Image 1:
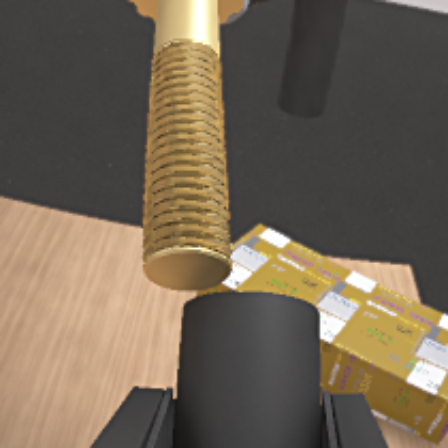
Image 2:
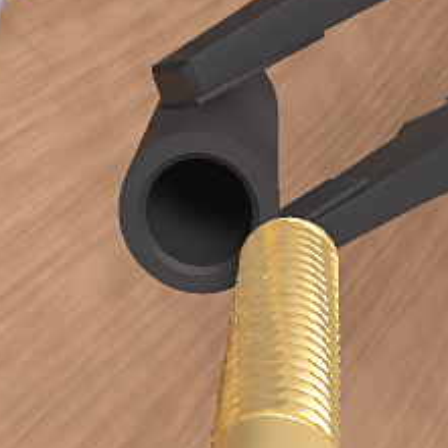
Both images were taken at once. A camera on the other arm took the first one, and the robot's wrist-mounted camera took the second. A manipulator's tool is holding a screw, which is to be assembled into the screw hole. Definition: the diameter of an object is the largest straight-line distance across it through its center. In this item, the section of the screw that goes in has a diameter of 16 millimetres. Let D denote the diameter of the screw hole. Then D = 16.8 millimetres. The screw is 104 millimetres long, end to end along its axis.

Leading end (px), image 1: x=187, y=273
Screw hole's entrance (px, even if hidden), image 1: x=251, y=314
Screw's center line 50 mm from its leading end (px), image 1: x=186, y=73
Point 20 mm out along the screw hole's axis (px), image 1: x=254, y=220
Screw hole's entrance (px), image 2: x=199, y=216
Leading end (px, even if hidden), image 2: x=289, y=262
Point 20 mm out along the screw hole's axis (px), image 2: x=190, y=257
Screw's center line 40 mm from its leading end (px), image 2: x=278, y=407
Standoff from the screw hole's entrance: 3.4 mm
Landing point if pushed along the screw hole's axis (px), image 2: x=288, y=256
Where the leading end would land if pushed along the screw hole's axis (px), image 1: x=186, y=291
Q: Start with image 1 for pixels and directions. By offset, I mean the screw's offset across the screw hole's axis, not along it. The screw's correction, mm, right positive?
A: 11.6 mm
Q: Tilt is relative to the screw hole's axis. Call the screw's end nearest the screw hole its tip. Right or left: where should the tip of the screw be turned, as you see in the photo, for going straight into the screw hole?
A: left
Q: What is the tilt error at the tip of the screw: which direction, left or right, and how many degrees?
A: Right, 6°
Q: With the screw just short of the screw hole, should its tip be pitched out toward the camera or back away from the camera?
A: Back away from the camera
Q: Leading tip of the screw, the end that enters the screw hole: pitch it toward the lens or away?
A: Away
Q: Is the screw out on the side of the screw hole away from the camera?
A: No
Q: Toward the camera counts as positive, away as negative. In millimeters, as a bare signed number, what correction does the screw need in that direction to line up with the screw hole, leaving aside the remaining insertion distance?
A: -10.1
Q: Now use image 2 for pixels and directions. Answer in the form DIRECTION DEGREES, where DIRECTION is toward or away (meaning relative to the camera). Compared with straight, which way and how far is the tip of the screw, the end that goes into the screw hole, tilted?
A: toward 8
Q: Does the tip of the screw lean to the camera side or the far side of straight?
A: It leans to the camera side, by 8°.
